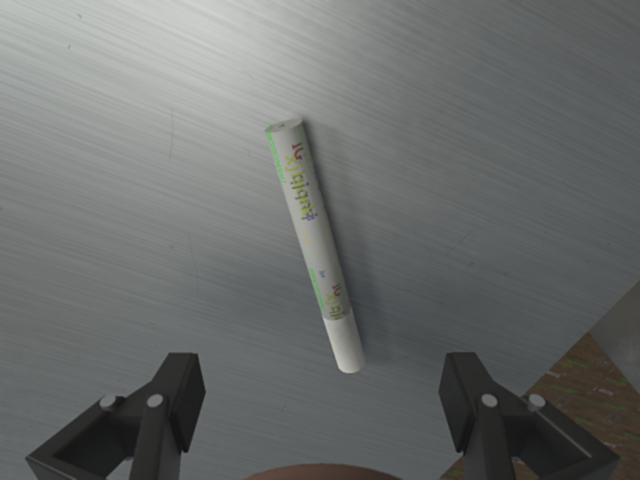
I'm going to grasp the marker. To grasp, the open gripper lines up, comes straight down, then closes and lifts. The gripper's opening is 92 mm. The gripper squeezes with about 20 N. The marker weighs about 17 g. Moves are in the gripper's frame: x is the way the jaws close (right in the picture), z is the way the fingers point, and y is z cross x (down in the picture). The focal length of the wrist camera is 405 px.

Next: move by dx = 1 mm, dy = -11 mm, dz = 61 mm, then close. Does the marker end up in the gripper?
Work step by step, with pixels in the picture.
Open fingertips: (232, 261) and (416, 261)
Their height above the table: 6 mm
Way in: clear.
The fingers overlap it by 10 mm from their tips.
Width at the pads: 20 mm
Once gripped, the pads press on it head-on.
Weight: about 17 g
Center of mass: (323, 264), 1 mm horizontally from the middle of where it's gripped
The pads can hold that.
Answer: Yes

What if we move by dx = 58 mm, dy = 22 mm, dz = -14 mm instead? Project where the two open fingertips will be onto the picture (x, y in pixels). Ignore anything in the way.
(354, 441) and (596, 441)

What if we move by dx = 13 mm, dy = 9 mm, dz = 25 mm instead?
(248, 343) and (453, 342)

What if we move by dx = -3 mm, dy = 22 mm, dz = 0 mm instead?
(202, 409) and (426, 409)

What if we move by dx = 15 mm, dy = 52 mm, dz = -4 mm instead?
(252, 462) and (461, 462)

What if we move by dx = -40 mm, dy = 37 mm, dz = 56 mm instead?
(165, 339) and (332, 338)

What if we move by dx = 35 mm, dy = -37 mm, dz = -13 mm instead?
(287, 322) and (583, 322)

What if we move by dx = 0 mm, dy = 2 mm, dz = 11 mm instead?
(209, 355) and (434, 355)

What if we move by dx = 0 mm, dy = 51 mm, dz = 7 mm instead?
(222, 437) and (421, 437)
